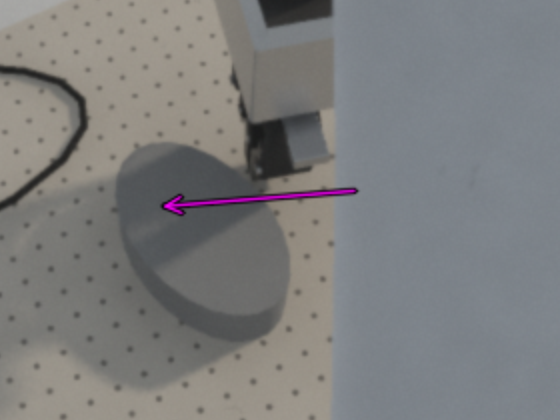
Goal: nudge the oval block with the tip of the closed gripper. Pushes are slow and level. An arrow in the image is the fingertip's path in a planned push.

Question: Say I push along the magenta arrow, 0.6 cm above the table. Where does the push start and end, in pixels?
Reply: From [354, 190] to [165, 206]

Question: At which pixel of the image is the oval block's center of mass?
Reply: [201, 240]

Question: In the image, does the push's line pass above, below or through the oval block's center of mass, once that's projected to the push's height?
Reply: Above it

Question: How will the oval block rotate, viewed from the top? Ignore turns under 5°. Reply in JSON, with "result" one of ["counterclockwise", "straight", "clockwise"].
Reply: {"result": "counterclockwise"}
